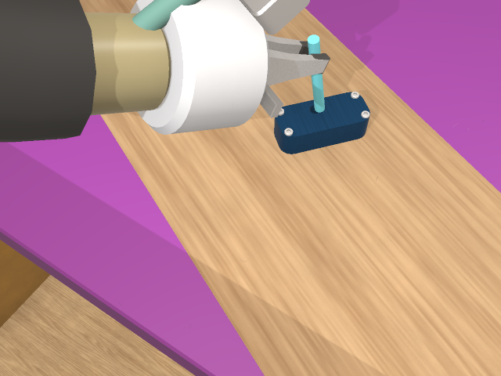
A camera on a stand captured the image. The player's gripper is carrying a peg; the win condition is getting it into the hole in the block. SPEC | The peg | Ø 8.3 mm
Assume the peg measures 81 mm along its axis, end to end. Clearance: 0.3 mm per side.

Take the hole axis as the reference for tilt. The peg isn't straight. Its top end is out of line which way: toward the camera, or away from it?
toward
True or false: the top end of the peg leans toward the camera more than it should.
True
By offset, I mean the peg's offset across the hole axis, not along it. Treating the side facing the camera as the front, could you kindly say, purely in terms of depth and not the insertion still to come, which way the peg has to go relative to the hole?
Toward the back
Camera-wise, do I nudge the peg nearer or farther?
farther
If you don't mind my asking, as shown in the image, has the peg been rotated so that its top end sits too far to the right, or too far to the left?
Its top end sits 8° too far to the left.
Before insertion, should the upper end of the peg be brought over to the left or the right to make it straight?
right
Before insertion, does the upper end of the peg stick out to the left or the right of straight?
left
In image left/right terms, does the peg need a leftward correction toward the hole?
Yes
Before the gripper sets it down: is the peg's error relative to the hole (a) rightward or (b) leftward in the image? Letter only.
a
